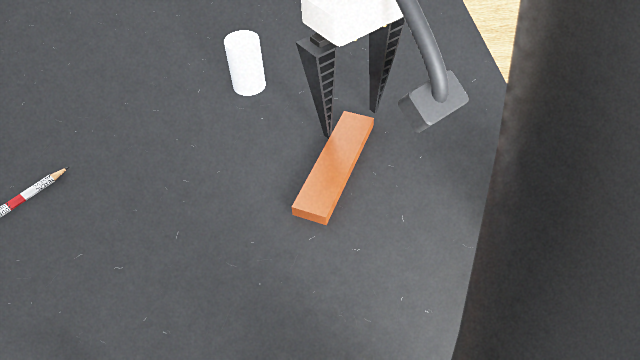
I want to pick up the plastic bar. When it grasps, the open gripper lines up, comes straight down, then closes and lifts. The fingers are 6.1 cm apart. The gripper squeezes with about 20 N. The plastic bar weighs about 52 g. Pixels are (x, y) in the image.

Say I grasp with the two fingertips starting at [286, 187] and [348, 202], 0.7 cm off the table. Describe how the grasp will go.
It's held firmly, and lifts cleanly.
